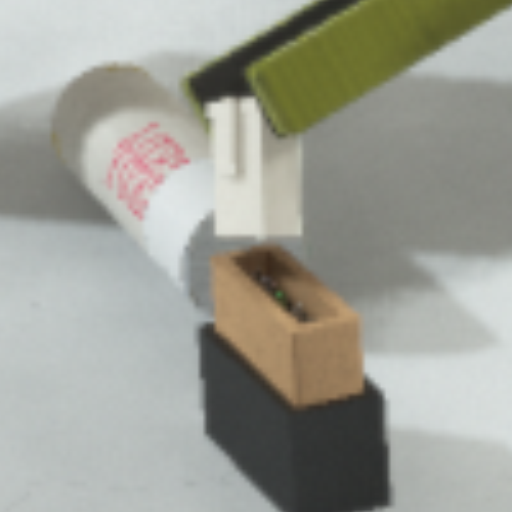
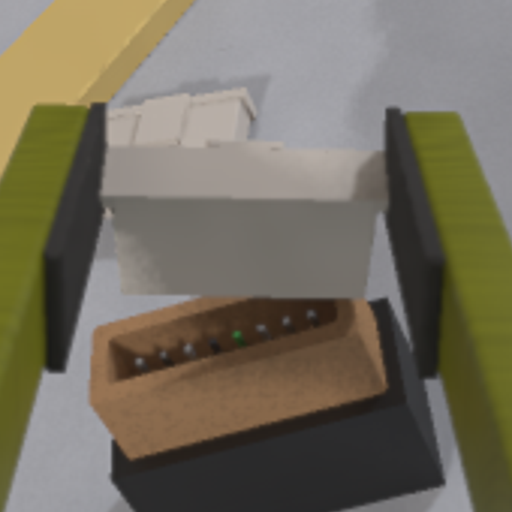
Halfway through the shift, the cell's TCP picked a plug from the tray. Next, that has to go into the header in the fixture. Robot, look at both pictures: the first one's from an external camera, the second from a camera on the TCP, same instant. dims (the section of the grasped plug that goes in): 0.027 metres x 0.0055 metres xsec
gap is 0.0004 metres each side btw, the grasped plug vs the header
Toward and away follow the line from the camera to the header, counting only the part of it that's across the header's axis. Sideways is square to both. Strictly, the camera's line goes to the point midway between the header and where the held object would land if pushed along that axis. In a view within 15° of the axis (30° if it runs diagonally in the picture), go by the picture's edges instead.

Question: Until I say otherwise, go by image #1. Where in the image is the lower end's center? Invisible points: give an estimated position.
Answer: (257, 238)
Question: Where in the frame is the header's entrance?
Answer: (283, 286)
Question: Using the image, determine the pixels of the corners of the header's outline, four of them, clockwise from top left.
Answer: (227, 257), (268, 249), (342, 315), (300, 325)
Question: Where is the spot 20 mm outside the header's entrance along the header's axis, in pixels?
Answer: (274, 154)
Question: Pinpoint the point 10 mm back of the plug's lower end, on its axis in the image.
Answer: (255, 167)
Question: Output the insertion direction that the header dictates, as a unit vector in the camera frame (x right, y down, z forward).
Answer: [0.03, 0.94, 0.33]
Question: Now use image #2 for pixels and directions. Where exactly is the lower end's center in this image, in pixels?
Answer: (243, 275)
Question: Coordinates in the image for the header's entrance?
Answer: (219, 330)
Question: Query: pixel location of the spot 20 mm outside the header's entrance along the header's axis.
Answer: (153, 217)
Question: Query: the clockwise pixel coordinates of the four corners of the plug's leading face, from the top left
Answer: (125, 251), (362, 255), (365, 300), (120, 296)
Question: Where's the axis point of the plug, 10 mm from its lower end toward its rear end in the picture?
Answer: (244, 225)
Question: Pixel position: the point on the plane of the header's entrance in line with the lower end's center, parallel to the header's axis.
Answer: (260, 307)
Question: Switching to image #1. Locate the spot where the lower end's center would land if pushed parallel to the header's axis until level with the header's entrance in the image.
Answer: (260, 276)
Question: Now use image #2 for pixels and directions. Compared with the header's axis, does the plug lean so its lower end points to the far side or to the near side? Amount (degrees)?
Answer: 16 deg to the far side
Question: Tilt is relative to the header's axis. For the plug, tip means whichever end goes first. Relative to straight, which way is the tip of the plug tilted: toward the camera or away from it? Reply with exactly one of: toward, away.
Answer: away
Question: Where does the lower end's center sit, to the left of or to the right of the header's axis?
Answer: Right
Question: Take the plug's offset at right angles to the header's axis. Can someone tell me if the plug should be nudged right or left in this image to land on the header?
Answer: It should be nudged left.
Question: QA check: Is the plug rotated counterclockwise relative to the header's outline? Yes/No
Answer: No
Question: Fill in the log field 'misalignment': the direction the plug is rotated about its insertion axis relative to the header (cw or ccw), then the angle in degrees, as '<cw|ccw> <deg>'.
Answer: cw 5
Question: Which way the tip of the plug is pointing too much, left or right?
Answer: It points too much to the left.
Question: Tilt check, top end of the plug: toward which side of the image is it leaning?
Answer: Right
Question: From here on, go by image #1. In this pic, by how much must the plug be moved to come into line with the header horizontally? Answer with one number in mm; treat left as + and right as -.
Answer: -3 mm
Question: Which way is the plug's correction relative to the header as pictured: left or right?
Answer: Right
